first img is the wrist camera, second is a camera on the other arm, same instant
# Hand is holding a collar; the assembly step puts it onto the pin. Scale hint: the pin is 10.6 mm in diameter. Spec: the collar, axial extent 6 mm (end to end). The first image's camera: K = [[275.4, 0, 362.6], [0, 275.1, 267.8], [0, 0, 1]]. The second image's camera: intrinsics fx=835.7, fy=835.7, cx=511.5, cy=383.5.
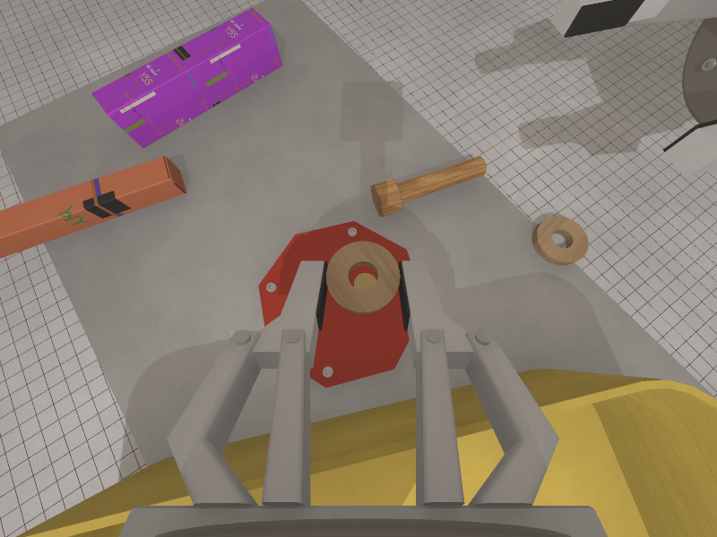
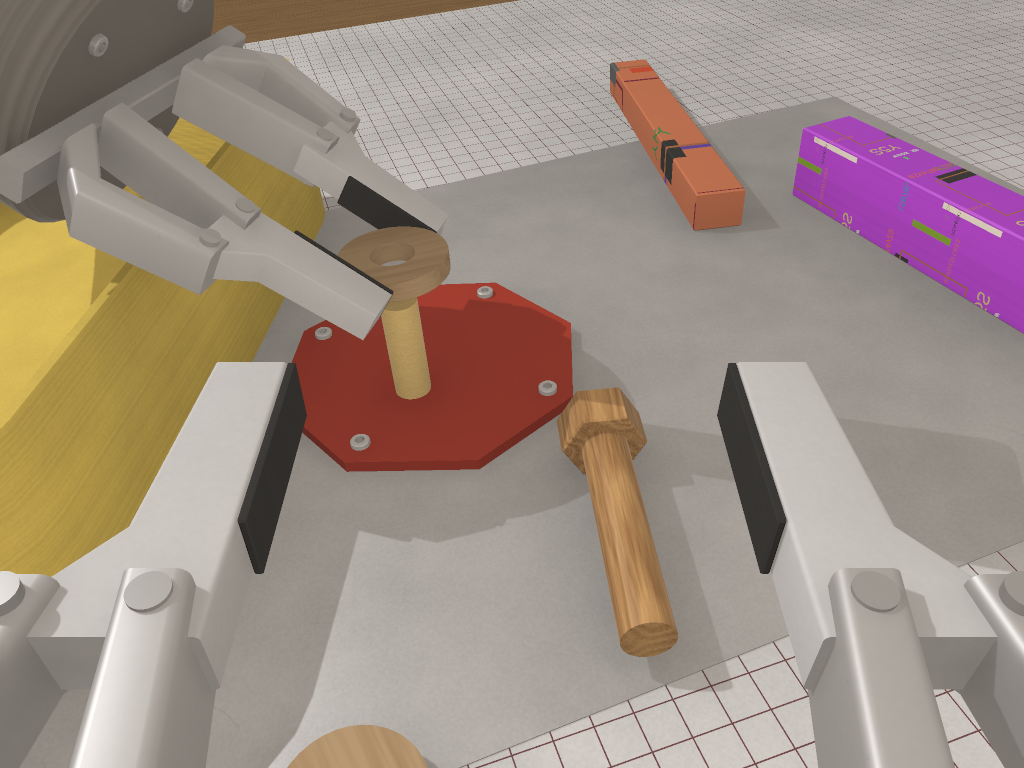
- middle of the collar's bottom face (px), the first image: (363, 278)
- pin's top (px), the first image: (365, 284)
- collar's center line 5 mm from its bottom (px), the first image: (363, 275)
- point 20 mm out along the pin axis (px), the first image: (365, 271)
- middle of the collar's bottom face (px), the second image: (395, 272)
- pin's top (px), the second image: (397, 300)
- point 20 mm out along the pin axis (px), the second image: (386, 235)
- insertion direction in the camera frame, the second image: [0.06, 0.77, 0.63]
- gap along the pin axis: 8 mm
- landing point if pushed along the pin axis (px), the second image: (400, 298)
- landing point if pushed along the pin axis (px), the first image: (363, 283)
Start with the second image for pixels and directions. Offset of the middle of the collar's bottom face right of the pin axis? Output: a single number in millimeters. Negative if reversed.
1
